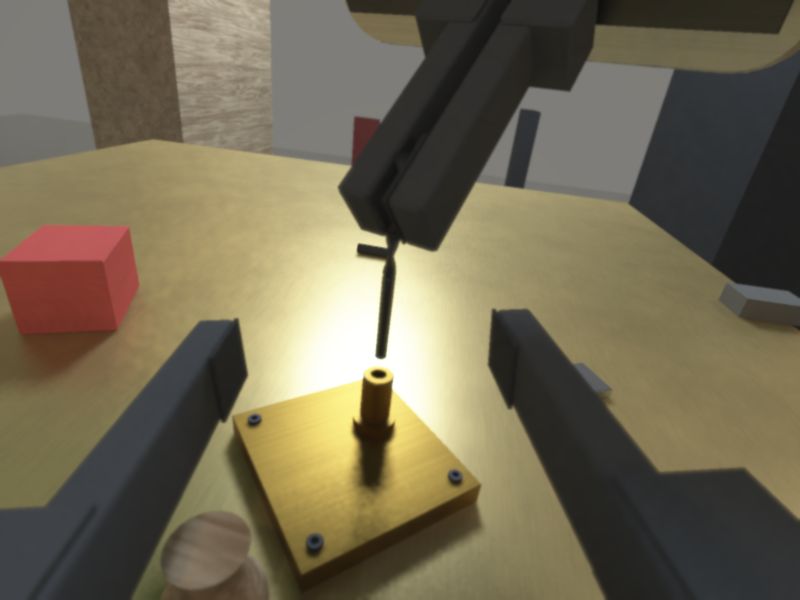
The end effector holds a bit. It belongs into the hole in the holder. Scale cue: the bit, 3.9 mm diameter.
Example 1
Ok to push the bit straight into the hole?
Yes. It's lined up and straight, so push it straight in.

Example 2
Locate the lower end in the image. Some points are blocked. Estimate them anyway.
(380, 357)

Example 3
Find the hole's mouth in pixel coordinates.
(378, 373)

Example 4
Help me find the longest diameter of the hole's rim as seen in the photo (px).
16 px

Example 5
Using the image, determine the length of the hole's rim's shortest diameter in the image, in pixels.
9 px

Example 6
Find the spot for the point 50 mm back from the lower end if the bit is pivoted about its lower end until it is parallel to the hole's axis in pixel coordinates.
(397, 190)

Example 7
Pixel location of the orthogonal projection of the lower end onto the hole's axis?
(380, 356)
